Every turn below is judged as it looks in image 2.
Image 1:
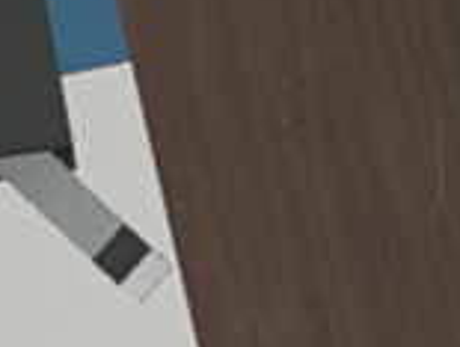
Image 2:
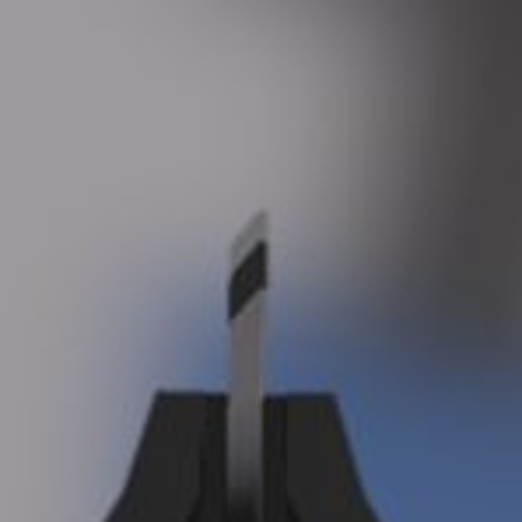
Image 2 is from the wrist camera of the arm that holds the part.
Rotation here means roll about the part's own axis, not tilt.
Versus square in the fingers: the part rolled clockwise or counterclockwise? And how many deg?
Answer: 24 degrees clockwise

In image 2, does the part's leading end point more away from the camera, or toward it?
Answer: Away
